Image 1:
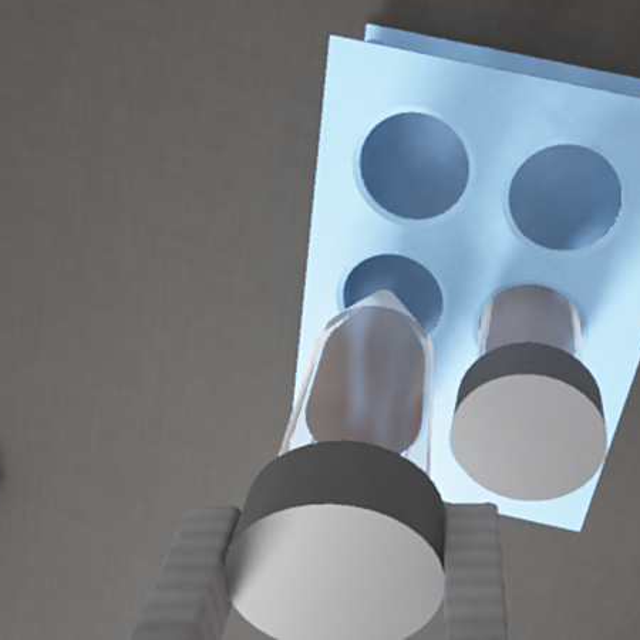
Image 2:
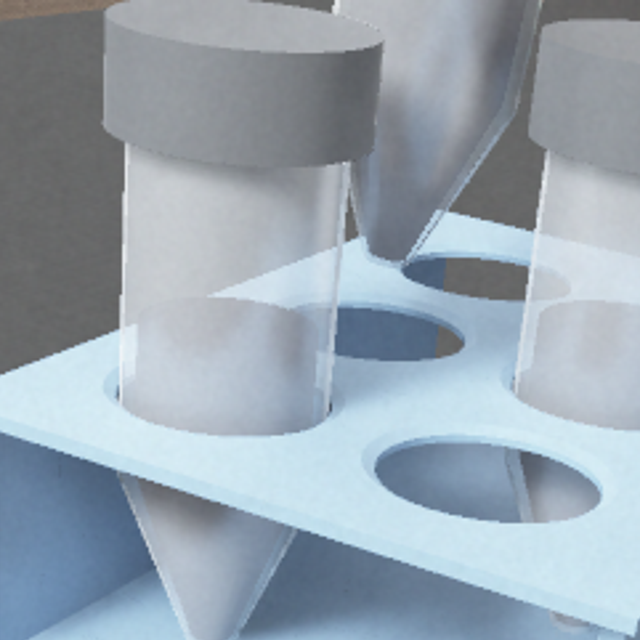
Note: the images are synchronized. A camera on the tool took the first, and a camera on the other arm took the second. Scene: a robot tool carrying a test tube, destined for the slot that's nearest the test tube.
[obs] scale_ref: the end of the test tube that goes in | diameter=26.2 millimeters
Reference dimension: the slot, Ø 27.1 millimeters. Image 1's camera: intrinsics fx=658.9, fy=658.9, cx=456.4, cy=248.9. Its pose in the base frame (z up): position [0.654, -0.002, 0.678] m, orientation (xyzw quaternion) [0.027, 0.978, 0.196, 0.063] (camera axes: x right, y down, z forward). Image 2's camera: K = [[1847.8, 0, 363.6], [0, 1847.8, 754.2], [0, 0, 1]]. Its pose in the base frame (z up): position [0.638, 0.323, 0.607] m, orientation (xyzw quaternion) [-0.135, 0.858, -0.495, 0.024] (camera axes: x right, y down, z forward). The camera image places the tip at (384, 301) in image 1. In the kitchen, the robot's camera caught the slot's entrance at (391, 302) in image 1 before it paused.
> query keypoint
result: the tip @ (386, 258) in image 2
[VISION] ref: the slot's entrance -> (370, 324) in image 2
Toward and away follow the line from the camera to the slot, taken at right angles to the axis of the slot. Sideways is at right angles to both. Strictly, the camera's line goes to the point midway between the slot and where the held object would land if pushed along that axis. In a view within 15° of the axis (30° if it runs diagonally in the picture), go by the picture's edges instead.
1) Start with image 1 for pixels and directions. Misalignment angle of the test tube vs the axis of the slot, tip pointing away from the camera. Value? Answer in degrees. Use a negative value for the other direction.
-1
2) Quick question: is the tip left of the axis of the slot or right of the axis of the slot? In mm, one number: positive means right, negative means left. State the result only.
-1.9
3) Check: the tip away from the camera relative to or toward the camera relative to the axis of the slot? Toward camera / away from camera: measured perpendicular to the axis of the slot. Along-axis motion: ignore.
Toward
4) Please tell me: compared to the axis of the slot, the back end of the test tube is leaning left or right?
Right
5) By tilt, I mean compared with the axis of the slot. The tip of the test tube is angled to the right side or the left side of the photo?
It is angled to the left side.
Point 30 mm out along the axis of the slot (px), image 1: (364, 364)
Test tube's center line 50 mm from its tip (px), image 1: (359, 443)
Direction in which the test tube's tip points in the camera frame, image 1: [-0.01, -0.45, 0.90]
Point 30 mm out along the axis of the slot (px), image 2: (391, 103)
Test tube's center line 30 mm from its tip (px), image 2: (430, 40)
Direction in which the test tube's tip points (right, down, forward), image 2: [-0.18, 0.79, 0.59]
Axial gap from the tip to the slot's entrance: 8.3 mm
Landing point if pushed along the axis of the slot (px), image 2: (380, 316)
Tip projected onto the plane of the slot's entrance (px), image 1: (390, 286)
